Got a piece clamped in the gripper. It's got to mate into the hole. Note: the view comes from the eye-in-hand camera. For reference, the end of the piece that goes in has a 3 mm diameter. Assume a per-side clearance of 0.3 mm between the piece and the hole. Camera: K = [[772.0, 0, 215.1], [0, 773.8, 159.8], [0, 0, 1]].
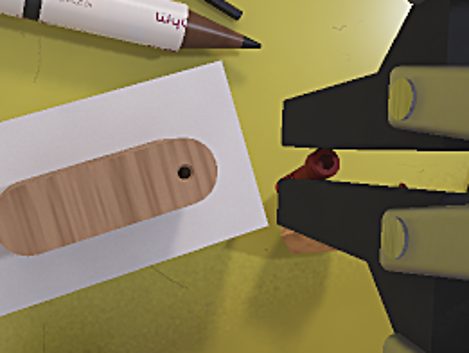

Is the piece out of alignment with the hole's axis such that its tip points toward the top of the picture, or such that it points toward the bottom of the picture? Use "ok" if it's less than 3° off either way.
down
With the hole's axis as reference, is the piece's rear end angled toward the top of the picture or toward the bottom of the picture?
up
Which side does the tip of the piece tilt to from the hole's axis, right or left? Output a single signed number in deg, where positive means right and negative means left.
-1
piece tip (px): (283, 187)
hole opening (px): (185, 173)
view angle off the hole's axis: 12°
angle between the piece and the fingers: 15°
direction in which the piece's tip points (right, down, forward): [-0.25, 0.23, 0.94]
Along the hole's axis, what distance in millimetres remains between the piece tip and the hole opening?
Hard to tell from nearly end-on: roughly 63 to 85 mm. A look from the side would help.
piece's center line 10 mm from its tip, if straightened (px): (303, 190)
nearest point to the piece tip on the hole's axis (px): (280, 187)
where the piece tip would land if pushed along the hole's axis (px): (186, 173)
